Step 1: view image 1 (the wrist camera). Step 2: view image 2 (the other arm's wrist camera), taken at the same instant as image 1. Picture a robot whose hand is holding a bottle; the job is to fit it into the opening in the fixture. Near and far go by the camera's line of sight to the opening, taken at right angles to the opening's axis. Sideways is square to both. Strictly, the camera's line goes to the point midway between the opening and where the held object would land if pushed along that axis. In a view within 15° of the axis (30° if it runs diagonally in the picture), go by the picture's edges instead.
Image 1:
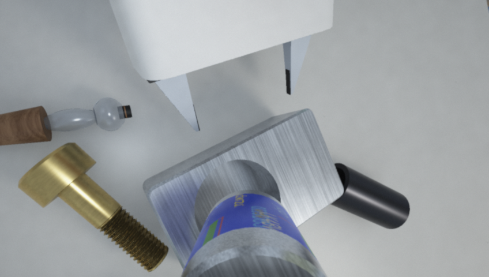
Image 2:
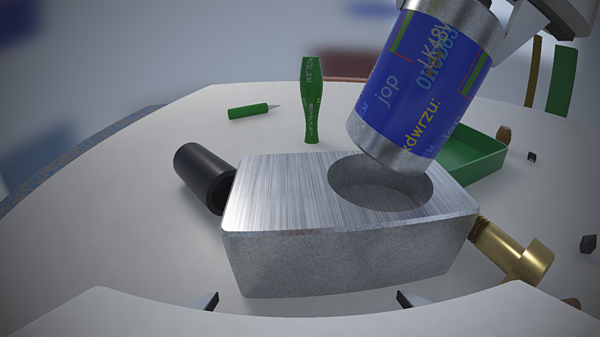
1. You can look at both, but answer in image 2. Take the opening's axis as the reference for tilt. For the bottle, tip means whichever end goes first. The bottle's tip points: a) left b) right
a
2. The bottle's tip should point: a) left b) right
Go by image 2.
b
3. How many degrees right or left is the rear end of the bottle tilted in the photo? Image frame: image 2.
23° right.
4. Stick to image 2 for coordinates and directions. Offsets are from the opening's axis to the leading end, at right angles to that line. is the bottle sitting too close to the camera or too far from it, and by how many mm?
too far from the camera, 15 mm
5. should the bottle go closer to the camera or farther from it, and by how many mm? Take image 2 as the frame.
closer to the camera, 15 mm
